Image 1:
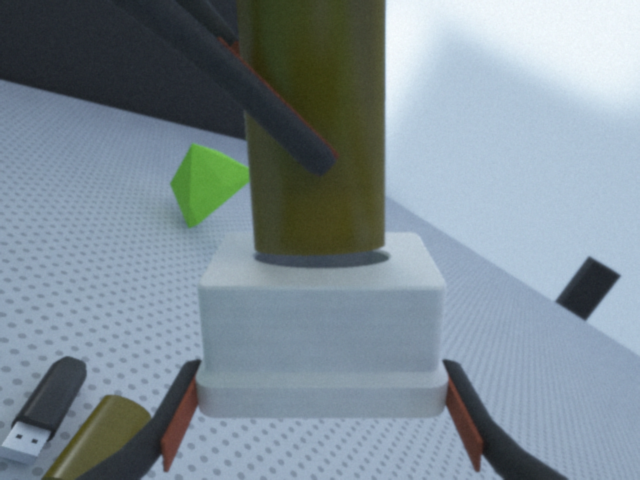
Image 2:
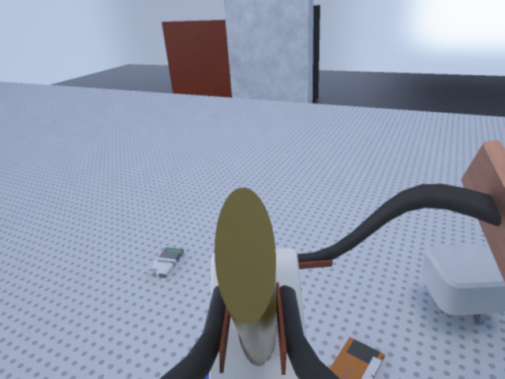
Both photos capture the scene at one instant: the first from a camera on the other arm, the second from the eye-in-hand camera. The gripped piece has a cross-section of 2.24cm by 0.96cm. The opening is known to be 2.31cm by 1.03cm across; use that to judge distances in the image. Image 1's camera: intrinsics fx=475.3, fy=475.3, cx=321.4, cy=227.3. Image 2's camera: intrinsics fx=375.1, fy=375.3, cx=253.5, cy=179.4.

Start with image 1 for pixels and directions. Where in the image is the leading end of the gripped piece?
[319, 246]

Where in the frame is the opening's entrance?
[321, 255]

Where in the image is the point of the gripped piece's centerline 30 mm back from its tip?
[313, 60]

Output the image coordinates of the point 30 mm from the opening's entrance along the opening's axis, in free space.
[321, 71]

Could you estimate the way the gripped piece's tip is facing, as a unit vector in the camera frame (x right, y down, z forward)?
[0.03, 0.96, 0.27]

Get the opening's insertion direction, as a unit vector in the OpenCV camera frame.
[0.00, 0.95, 0.32]

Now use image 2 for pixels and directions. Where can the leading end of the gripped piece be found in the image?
[257, 315]

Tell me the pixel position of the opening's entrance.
[257, 316]

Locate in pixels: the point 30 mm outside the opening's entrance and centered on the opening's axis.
[259, 276]

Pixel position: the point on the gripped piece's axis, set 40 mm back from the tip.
[247, 261]

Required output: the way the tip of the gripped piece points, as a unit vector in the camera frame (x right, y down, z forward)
[0.05, 0.53, 0.84]

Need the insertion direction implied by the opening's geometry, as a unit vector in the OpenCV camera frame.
[-0.01, 0.56, 0.83]

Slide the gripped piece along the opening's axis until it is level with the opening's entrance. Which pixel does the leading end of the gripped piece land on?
[257, 317]

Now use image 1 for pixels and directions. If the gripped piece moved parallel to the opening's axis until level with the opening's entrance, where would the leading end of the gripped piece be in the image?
[319, 255]

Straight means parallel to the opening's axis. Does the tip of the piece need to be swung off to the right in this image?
No.

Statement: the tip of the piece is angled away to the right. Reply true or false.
true

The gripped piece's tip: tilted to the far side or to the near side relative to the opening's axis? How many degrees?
Near side, 3°

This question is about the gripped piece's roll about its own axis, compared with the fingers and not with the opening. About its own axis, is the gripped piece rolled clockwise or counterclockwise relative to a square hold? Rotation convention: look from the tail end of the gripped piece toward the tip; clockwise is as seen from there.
Counterclockwise

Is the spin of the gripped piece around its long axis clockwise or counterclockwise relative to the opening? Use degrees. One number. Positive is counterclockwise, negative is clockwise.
1

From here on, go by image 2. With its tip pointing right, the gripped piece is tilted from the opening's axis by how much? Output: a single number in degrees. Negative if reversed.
3

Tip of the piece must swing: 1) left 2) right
1

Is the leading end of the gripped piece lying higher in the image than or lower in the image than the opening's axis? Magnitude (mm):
0 mm
